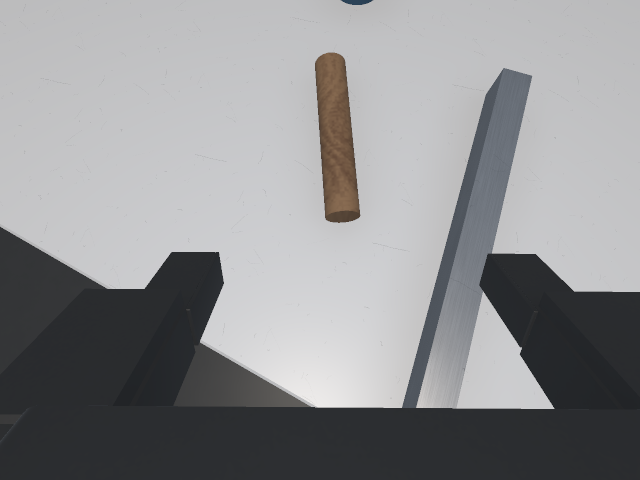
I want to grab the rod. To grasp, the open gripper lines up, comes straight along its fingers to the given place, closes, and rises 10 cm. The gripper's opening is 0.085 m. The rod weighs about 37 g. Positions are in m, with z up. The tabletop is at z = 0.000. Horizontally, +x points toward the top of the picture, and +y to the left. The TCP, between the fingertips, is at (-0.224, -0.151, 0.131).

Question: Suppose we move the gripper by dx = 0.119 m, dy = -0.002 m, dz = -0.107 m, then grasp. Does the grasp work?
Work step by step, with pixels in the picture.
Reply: Open fingertips: (278, 133) and (398, 133)
Their height above the table: 0.024 m
Way in: clear.
The fingers overlap it by 0.006 m from their tips.
They meet a corner or a slope.
That's too steep for friction to hold.
Answer: No
